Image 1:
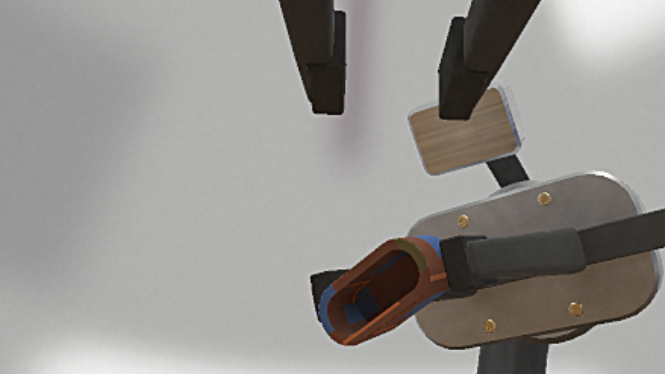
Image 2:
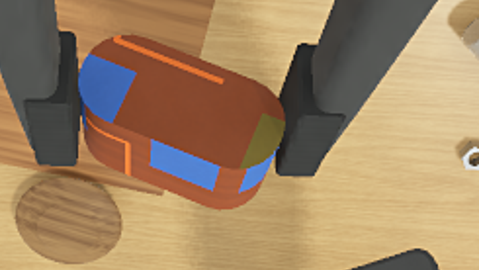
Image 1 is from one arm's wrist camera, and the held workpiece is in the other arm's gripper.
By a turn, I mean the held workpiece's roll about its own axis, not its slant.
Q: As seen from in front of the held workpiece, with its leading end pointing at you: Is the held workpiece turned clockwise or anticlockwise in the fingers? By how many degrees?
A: 21 degrees anticlockwise
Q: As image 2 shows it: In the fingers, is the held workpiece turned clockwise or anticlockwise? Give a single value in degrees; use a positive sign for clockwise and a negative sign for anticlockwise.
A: 21
